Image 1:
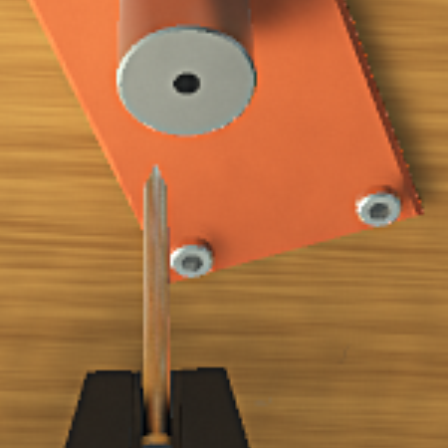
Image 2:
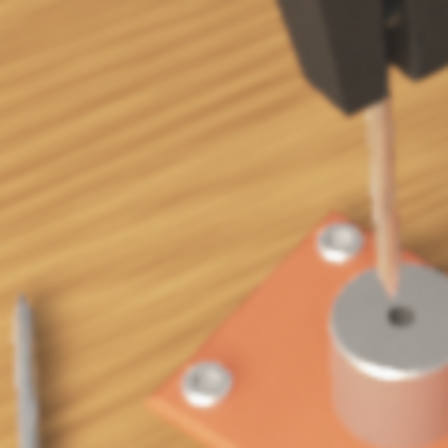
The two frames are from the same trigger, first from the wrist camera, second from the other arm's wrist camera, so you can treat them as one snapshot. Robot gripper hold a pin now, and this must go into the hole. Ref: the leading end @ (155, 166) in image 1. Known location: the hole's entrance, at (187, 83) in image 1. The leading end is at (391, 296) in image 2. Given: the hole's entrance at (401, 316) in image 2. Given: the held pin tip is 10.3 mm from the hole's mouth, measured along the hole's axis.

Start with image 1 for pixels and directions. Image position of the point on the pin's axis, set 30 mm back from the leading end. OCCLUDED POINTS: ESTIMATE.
(156, 364)
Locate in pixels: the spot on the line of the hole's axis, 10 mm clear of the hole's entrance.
(188, 140)
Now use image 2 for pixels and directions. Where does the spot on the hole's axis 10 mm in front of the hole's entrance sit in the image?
(401, 262)
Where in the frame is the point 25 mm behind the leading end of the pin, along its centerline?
(380, 133)
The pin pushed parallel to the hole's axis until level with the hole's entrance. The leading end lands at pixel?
(391, 351)
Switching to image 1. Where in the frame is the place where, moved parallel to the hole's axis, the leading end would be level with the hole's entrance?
(155, 107)
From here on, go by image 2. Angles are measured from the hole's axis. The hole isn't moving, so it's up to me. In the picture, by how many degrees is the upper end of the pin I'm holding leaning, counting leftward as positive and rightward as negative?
3°
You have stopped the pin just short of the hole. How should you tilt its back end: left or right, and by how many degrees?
Right, 3°
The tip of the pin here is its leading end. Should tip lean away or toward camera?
away
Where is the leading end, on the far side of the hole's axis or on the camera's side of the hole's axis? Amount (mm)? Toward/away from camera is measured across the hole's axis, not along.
Camera's side, 5 mm
